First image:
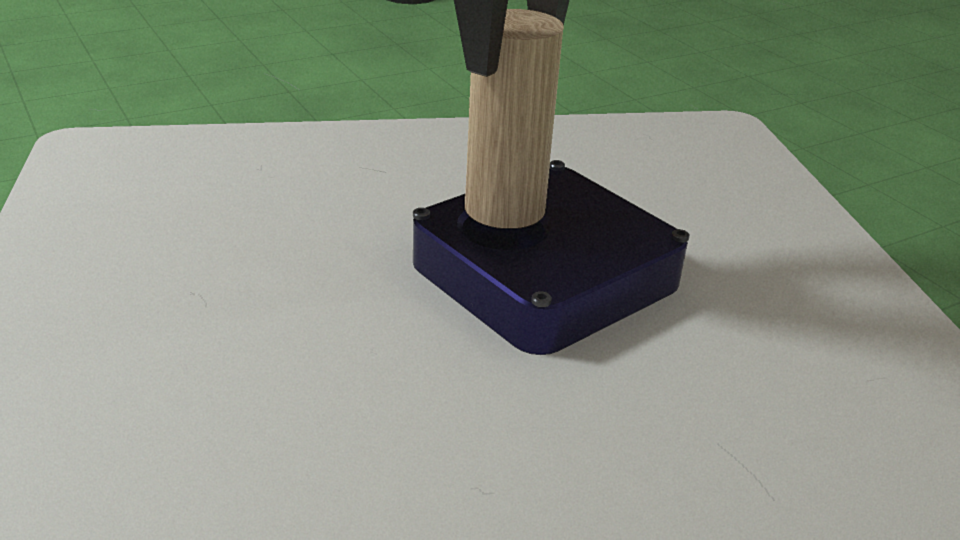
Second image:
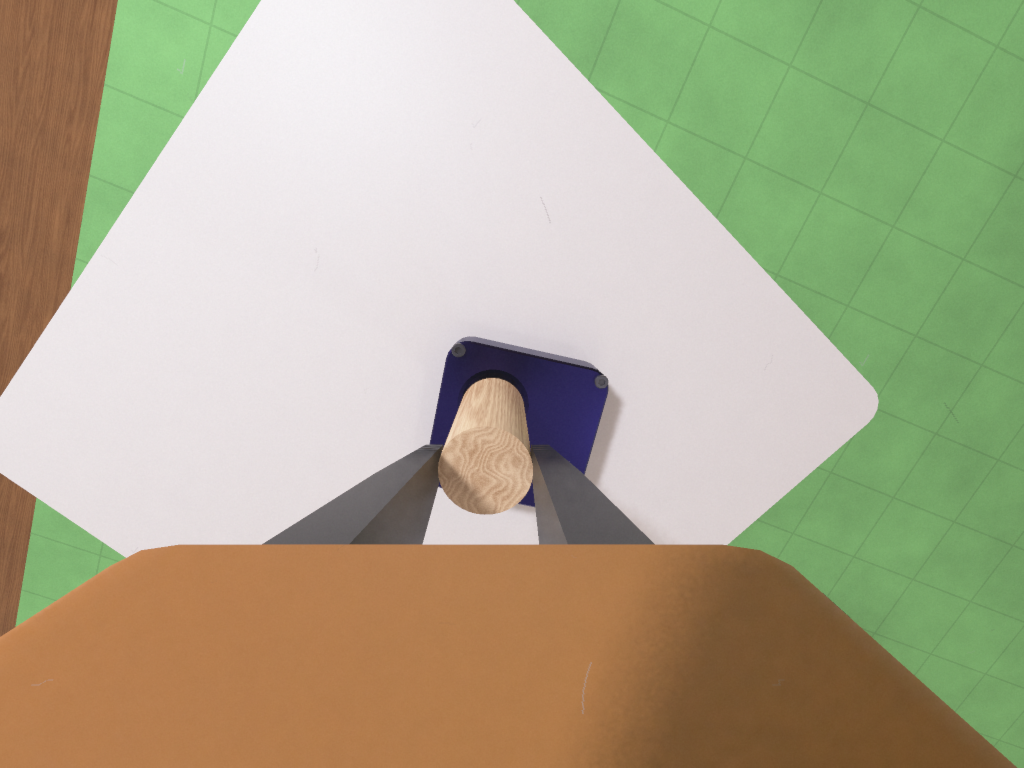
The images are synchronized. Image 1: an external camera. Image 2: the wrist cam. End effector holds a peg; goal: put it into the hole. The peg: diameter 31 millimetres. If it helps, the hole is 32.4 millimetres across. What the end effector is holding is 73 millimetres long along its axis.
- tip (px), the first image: [505, 207]
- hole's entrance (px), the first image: [503, 224]
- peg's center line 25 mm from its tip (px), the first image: [509, 148]
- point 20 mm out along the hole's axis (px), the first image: [507, 179]
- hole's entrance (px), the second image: [493, 404]
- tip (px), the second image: [492, 408]
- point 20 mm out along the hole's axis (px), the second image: [491, 416]
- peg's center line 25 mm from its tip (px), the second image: [490, 425]
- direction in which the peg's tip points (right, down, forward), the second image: [0.00, -0.23, 0.97]
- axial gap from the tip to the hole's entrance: 7.8 mm
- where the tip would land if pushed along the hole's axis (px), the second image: [493, 404]
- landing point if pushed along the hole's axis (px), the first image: [503, 224]

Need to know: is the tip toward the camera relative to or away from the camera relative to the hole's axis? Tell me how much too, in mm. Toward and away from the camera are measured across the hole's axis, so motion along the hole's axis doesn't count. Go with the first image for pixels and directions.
0.0 mm
